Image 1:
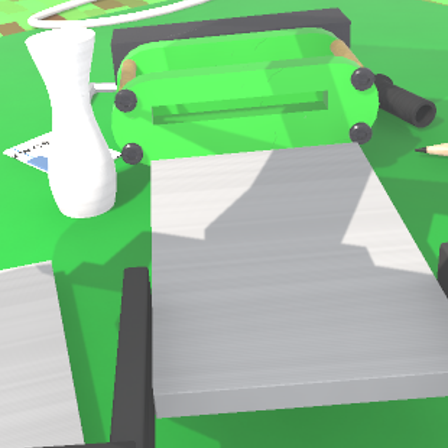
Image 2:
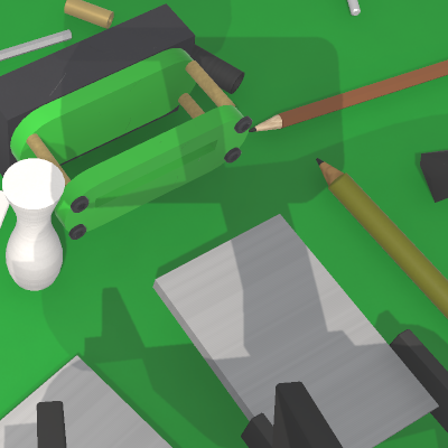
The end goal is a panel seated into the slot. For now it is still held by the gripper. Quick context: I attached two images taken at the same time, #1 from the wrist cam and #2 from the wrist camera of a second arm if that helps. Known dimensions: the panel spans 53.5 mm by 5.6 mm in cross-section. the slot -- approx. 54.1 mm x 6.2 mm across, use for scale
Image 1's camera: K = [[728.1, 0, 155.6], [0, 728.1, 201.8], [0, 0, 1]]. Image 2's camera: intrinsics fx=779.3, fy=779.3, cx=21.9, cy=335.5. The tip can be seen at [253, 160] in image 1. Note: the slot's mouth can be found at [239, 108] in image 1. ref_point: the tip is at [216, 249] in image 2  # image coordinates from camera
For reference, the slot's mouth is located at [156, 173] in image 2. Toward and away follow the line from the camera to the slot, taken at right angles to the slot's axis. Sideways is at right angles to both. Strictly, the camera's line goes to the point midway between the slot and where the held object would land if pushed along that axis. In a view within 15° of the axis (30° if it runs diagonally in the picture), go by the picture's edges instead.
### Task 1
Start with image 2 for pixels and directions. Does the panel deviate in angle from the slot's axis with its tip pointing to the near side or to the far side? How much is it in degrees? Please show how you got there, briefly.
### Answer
If it were straight, the panel would be seen about 70° from end-on
It's seen about 72° from end-on
Its tail end leans 72 - 70 = 2° to the far side, so its tip points to the near side
=> Near side, 2°

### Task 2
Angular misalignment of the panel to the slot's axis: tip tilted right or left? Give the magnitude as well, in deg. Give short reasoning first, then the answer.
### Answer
Tip at [216, 249]
50 mm back along its center line: [304, 363]
If it were straight, that would be at [305, 361]
The difference has a component of 1.9 px left
At about 3.14 px/mm, that's 1.9 / 3.14 = 0.6 mm
Its tail end leans asin(0.6 / 50) = 1° that way, so its tip points right
=> Right, 1°
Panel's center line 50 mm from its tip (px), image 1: [284, 273]
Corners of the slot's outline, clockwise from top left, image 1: [150, 106], [328, 90], [327, 109], [152, 125]
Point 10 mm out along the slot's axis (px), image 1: [242, 120]
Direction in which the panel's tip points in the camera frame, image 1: [-0.01, -0.50, 0.86]
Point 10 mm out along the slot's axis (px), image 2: [172, 192]
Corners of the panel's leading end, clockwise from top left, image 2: [154, 279], [279, 213], [275, 221], [152, 286]
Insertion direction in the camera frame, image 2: [-0.49, -0.78, 0.39]
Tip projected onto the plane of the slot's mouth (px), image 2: [156, 173]
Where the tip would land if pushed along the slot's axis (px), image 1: [238, 108]
